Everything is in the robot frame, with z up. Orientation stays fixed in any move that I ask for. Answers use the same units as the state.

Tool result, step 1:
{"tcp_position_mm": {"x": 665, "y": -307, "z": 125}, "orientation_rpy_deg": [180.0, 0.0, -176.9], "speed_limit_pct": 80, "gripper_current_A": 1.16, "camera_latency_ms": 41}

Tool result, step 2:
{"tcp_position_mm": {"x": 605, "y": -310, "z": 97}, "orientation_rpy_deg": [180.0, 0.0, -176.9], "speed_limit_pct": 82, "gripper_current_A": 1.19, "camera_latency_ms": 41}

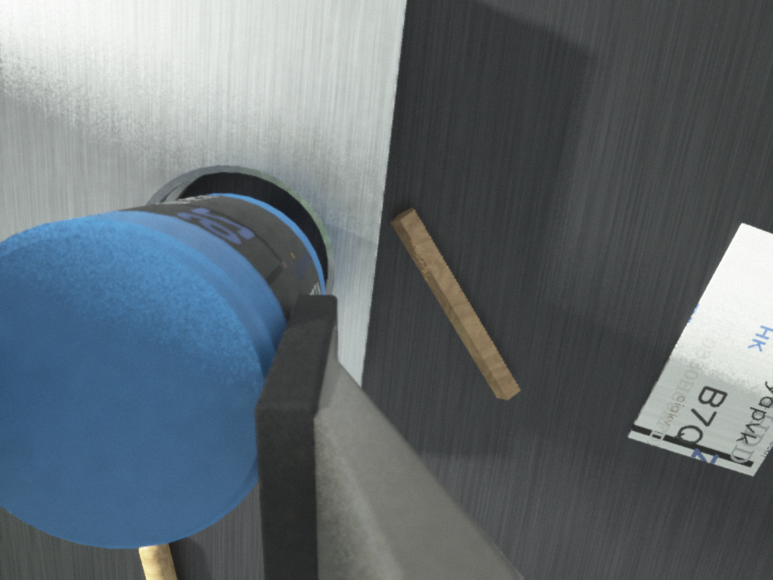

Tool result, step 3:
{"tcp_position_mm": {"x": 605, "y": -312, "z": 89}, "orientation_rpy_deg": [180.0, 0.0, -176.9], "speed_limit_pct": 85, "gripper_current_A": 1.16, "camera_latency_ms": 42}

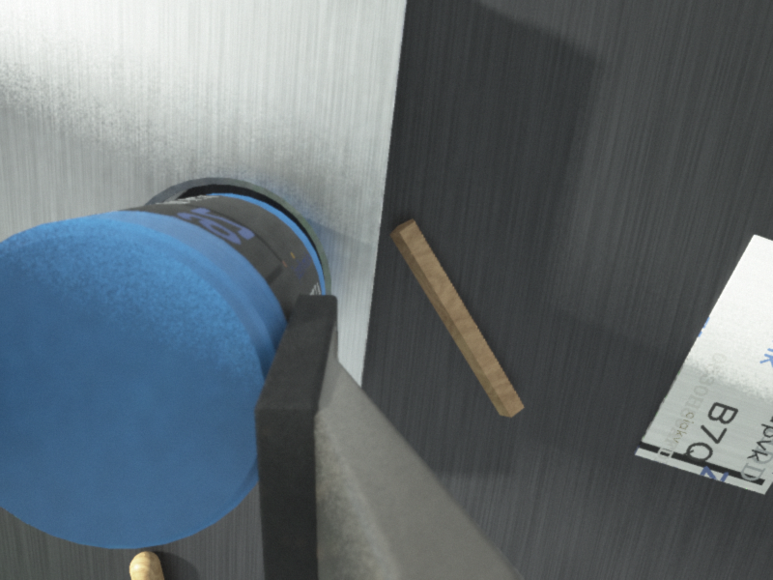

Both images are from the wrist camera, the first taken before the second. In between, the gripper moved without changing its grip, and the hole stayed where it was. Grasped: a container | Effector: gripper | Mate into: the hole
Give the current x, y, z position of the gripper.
{"x": 605, "y": -312, "z": 89}
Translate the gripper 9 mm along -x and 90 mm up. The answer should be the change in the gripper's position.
{"x": -9, "y": 0, "z": 90}
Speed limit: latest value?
85%
